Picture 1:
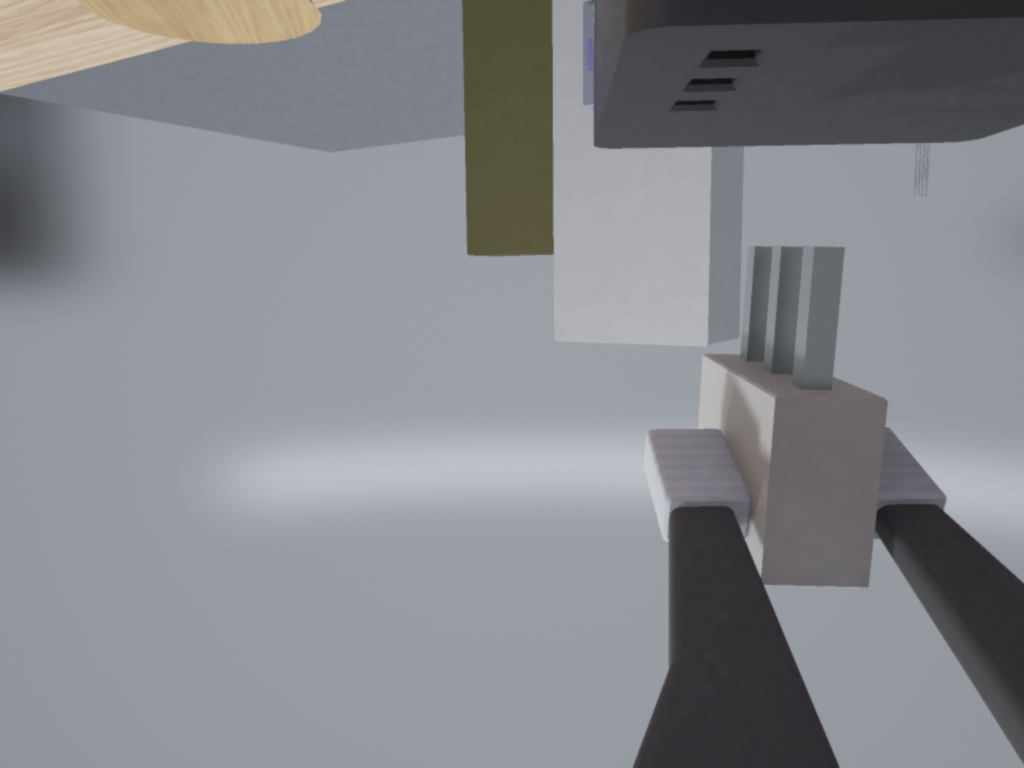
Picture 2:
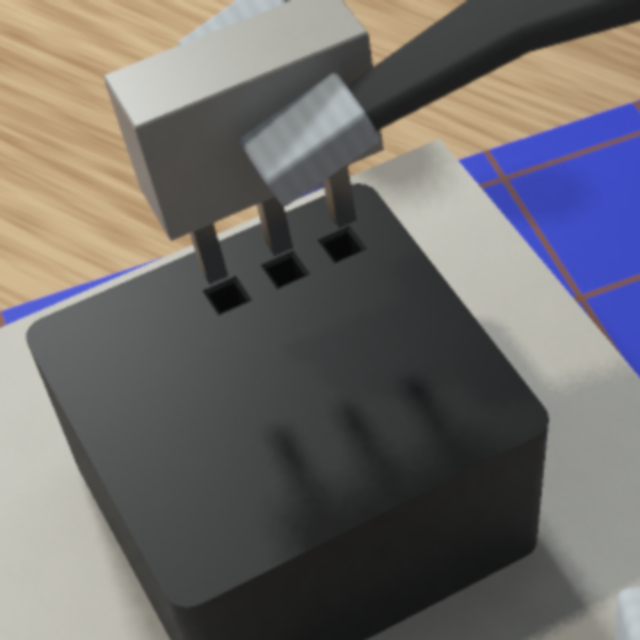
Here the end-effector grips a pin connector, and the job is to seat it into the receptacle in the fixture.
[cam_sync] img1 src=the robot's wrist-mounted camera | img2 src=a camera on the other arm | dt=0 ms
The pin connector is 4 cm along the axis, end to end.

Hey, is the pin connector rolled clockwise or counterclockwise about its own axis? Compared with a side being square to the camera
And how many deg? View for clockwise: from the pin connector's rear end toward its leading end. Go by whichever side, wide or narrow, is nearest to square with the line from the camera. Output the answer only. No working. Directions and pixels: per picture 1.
18° clockwise
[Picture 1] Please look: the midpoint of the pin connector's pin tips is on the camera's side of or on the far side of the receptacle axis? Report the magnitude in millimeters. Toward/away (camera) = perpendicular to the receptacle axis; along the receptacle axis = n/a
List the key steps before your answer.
Picture 1: leading end at (790, 246), receptacle at (714, 85)
Picture 2: leading end at (279, 245), receptacle at (285, 269)
Let g be the gap along the axis, d the offset away from picture 1's camera, and s the offset to the right in picture 1
s ≈ 10.0 mm
In picture 1 it looks 20.9 mm out along the axis: 0.98 g + 0.22 d - 0.01 s = 20.9
In picture 2 it looks -0.4 mm across the axis (right is positive): -0.83 d + 0.56 s = -0.4
Solving: g = 19.8 mm, d = 7.2 mm
=> 7.2 mm to the far side
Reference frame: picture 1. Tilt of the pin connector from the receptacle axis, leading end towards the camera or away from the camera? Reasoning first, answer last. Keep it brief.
Leading end at (790, 246)
30 mm back along its center line: (772, 463)
If it were straight, that would be at (783, 465)
The difference has a component of 1.6 px away from the camera
At about 1.6 px/mm, that's 1.6 / 1.6 = 1.0 mm
Its rear end leans asin(1.0 / 30) = 2° that way, so its leading end points towards the camera
=> Towards
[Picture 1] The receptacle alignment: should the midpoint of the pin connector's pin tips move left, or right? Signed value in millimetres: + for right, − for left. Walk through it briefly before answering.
Leading end at (790, 246), receptacle at (714, 85)
Gap along the axis ≈ 19.9 mm
Pushed straight in, it lands at (795, 91)
Its miss has a component of 81.8 px right
Scale that way ≈ 8.15 px/mm
Offset = 81.8 / 8.15 = 10.0 mm
=> -10.0
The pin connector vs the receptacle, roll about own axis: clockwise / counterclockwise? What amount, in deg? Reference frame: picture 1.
3° clockwise
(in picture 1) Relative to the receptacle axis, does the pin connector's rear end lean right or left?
Left
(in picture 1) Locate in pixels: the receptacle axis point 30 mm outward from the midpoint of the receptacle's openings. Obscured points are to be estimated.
(709, 324)
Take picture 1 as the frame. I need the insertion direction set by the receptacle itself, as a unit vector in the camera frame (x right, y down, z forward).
[-0.01, -0.99, -0.13]
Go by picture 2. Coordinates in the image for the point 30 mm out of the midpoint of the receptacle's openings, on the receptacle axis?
(267, 149)
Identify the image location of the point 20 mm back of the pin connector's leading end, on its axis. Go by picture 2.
(259, 157)
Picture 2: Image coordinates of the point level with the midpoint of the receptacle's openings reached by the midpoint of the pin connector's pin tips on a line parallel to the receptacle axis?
(290, 321)
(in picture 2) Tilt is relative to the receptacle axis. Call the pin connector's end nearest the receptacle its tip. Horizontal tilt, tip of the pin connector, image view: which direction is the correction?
Left
